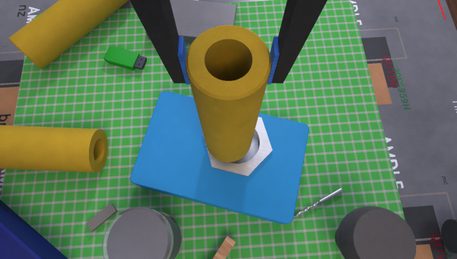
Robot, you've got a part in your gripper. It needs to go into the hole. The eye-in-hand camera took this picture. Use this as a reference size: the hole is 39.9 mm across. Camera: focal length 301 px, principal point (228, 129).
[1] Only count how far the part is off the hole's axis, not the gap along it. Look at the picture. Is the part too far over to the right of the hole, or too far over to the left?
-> left
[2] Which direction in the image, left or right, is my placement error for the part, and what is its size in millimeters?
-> Left, 8 mm
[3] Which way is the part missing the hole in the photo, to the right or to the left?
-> It's missing it to the left.
